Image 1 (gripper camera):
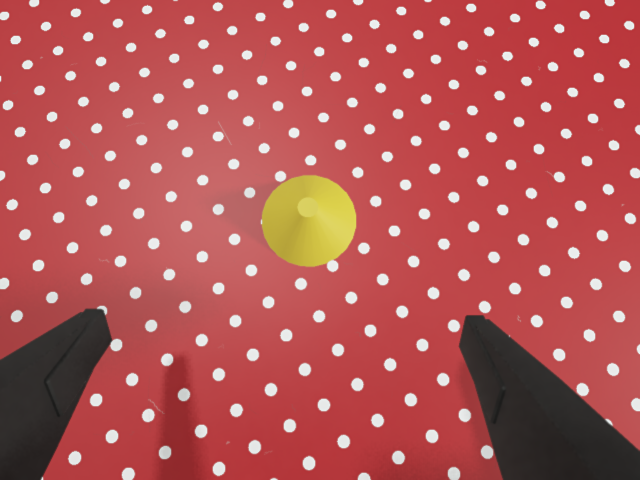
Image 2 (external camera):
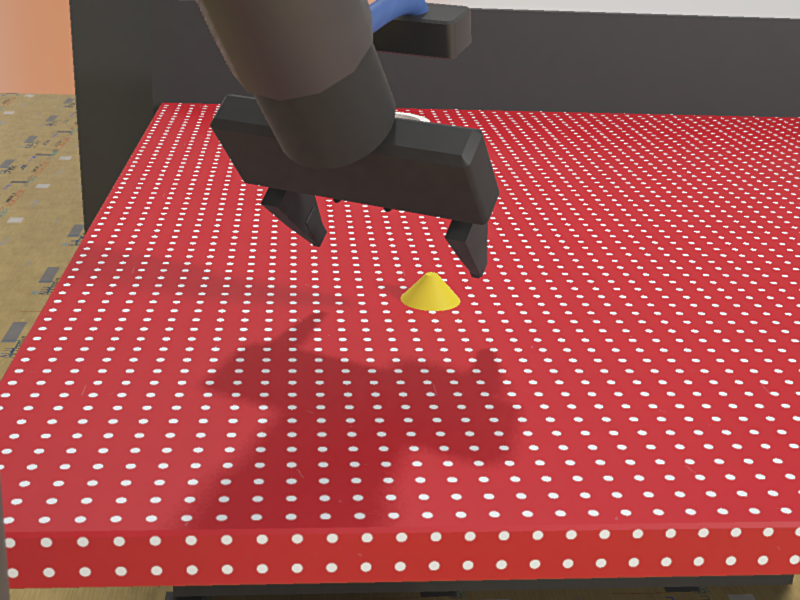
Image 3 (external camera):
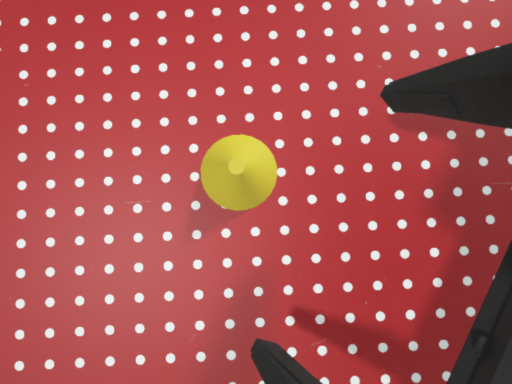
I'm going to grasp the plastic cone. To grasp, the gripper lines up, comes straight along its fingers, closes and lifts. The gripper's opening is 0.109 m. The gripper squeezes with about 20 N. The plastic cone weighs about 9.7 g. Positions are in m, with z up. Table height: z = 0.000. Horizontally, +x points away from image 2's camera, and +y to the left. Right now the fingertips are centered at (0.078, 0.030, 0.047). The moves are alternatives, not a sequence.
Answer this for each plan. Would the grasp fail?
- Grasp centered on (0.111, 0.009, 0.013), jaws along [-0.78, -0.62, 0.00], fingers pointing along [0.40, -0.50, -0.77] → Yes
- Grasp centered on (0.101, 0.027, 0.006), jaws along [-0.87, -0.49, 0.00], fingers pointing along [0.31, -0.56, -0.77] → Yes
